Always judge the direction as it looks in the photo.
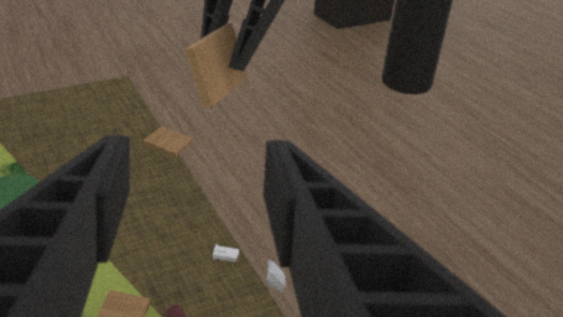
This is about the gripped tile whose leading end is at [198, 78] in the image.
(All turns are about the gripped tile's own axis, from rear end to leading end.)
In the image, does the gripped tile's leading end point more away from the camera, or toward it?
toward
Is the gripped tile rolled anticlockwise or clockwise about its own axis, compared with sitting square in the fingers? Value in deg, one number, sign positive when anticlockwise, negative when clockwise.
26
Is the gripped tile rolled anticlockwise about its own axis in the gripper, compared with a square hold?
yes
